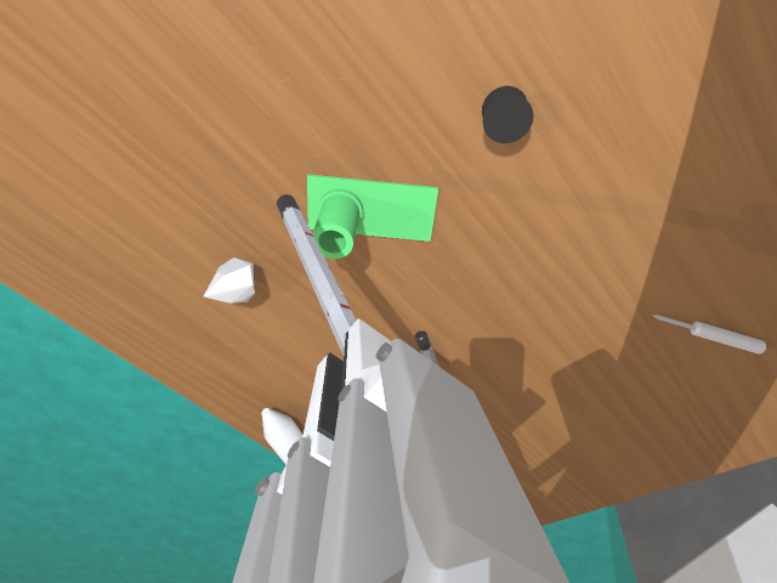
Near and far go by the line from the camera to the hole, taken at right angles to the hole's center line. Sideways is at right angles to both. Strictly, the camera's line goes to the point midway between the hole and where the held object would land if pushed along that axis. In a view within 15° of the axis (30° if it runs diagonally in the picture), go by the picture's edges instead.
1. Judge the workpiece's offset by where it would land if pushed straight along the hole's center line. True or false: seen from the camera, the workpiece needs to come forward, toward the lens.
False
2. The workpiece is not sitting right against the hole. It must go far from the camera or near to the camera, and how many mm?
Far from the camera, by 29 mm.
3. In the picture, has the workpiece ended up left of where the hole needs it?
Yes
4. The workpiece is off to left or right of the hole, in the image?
Left
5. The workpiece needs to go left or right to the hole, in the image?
Right
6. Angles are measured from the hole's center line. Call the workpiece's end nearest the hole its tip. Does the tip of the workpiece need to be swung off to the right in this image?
Yes.
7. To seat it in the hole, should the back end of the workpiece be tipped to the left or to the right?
left
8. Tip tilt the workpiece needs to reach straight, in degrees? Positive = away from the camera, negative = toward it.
-10°
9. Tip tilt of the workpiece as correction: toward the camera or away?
As correction, the tip should be tilted 10° toward the camera.
